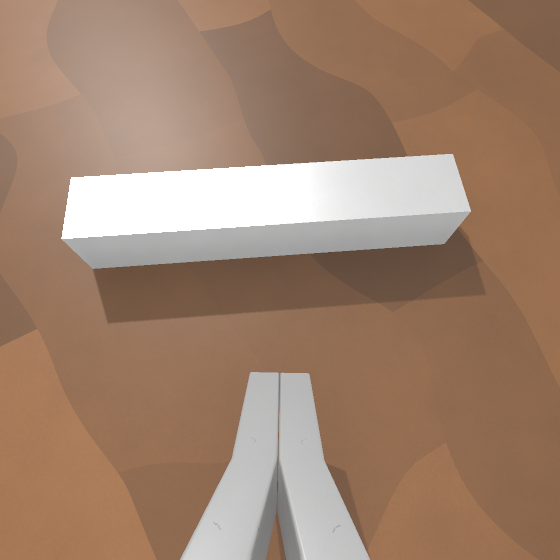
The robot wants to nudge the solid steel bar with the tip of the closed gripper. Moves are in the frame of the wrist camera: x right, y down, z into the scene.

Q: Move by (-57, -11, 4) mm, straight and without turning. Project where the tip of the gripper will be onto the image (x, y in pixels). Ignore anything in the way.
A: (106, 363)

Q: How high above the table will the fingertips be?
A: 21 mm

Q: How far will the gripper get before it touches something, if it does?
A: All the way

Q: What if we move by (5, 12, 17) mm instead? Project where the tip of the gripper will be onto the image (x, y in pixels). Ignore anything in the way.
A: (293, 416)

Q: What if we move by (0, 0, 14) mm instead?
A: (279, 387)

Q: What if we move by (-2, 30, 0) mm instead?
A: (273, 492)

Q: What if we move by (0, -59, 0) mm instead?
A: (279, 215)

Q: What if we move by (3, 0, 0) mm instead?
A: (287, 399)

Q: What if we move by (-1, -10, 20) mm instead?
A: (275, 355)

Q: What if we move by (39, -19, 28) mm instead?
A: (379, 329)
